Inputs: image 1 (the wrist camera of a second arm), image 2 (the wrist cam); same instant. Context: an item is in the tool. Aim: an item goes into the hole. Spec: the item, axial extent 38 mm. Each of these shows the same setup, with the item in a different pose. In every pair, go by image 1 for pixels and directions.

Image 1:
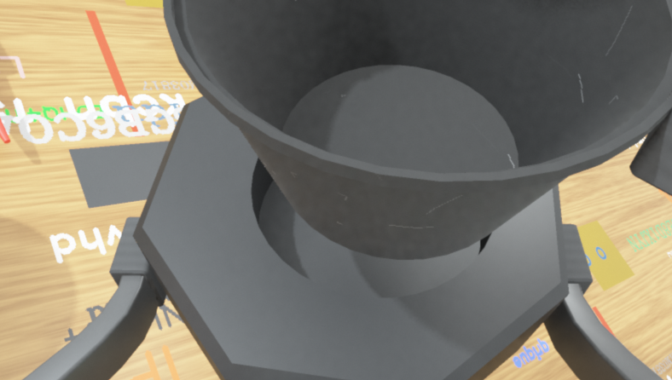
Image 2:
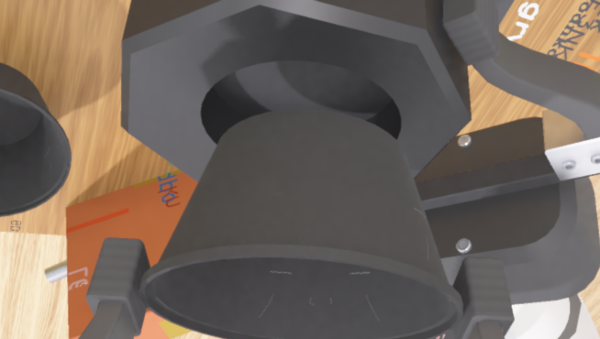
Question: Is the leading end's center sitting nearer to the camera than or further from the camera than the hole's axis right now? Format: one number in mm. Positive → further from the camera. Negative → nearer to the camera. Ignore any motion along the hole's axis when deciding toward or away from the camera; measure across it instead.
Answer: -0.1
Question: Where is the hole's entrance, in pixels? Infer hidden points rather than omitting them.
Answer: (374, 184)

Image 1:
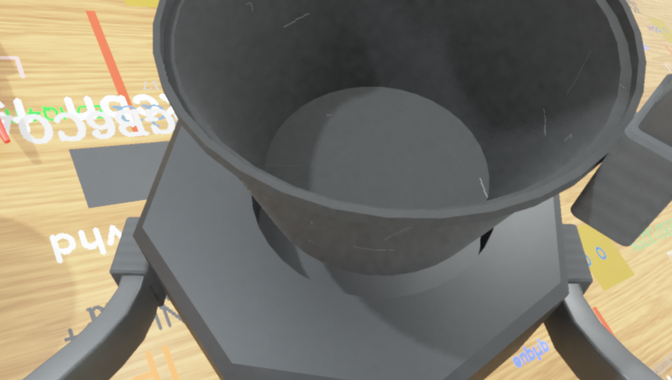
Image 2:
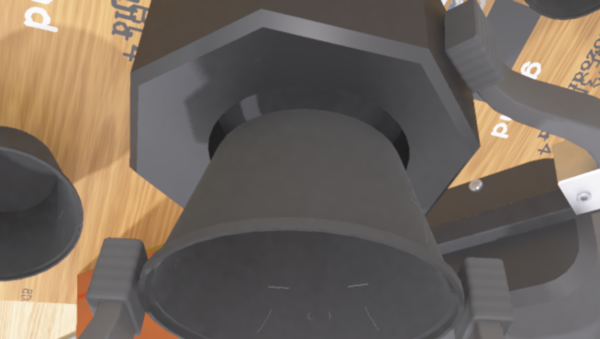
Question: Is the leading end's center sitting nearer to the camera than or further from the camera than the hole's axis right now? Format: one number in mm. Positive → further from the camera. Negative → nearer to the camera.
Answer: 0.0
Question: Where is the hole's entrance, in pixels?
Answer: (374, 184)

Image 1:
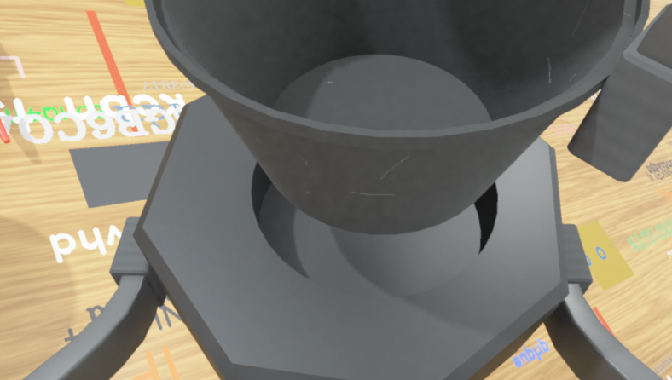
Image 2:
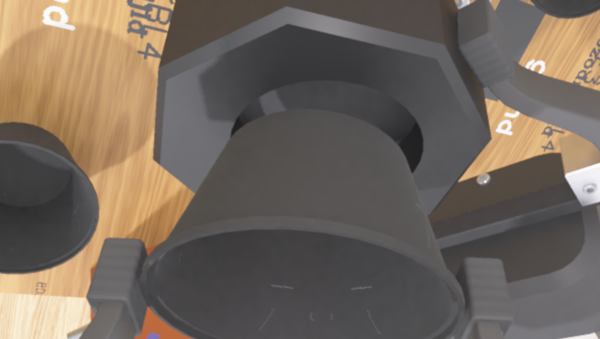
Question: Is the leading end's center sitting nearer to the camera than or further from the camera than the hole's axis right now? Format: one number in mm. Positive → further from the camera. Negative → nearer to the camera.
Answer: 4.5
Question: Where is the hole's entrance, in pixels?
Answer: (374, 184)
